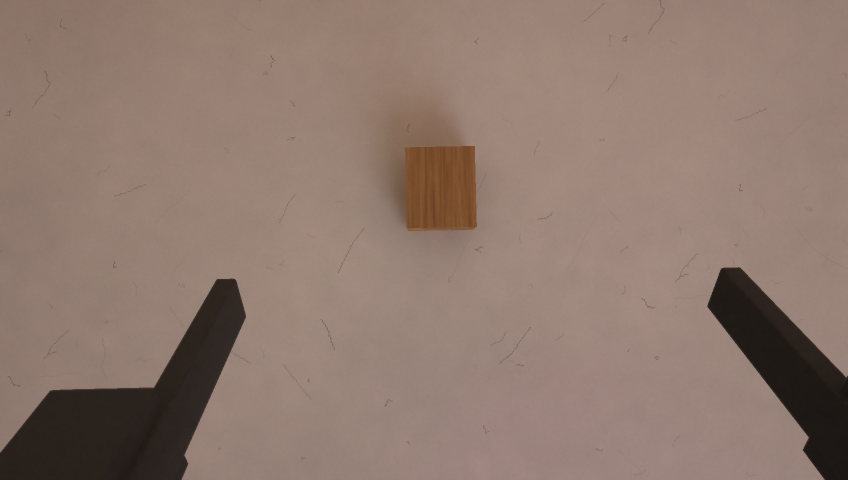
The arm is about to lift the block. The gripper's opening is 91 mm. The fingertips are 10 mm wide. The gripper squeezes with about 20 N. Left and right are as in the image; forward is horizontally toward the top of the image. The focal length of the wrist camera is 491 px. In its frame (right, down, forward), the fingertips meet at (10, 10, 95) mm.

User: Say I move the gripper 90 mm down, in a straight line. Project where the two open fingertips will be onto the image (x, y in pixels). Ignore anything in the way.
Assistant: (330, 281) and (572, 275)

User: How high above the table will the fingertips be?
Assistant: -13 mm

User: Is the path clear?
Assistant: No.
